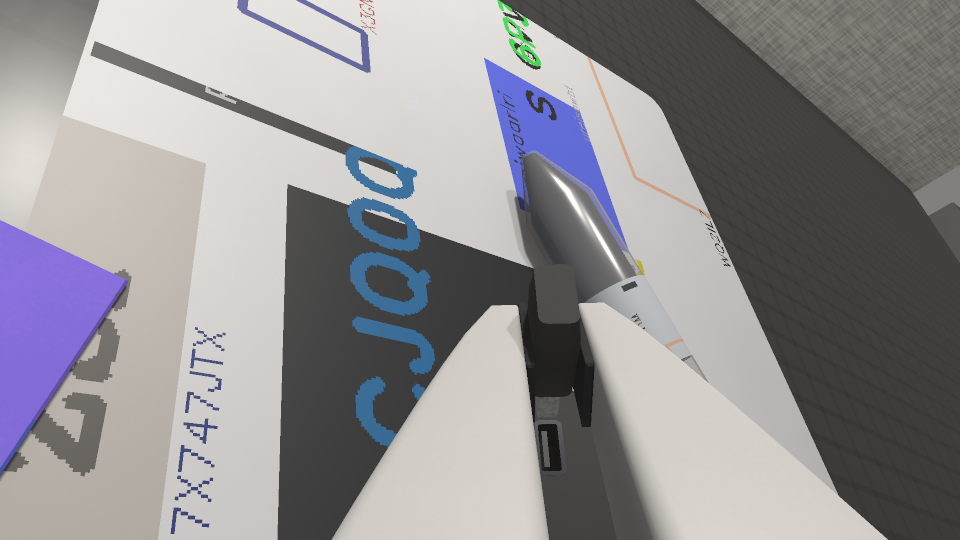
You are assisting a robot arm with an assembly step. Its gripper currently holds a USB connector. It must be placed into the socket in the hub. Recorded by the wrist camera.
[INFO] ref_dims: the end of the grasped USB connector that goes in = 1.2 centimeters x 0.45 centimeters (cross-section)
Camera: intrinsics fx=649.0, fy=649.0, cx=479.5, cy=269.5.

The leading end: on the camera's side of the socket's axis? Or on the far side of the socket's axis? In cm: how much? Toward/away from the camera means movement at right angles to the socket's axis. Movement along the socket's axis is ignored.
far side, 0.1 cm
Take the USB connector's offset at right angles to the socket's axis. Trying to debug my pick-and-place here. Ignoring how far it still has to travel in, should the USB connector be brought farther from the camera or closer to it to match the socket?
Closer
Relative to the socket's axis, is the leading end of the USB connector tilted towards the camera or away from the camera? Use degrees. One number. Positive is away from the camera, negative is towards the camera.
1
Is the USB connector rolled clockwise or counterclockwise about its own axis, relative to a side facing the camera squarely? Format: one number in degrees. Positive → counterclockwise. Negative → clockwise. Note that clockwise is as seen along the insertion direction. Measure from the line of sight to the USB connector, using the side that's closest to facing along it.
10
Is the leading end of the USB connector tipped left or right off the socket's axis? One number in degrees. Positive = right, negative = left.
1
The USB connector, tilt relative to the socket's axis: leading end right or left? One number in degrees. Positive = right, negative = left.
1
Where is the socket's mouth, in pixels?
(549, 447)
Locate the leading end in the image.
(544, 392)
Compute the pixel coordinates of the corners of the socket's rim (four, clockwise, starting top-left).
(537, 424), (557, 424), (562, 471), (541, 471)
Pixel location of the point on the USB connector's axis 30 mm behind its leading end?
(554, 313)
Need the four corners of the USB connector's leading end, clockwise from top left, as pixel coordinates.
(533, 369), (552, 369), (557, 417), (536, 417)
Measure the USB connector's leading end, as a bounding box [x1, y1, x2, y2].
[533, 369, 557, 417]
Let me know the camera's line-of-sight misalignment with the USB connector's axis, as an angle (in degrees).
29 degrees
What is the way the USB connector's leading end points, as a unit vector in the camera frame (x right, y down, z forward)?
[0.02, 0.64, 0.77]
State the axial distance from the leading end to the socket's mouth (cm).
2.4 cm
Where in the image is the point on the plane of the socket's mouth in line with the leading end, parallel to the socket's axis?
(536, 440)
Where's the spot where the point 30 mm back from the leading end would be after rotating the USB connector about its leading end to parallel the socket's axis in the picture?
(558, 311)
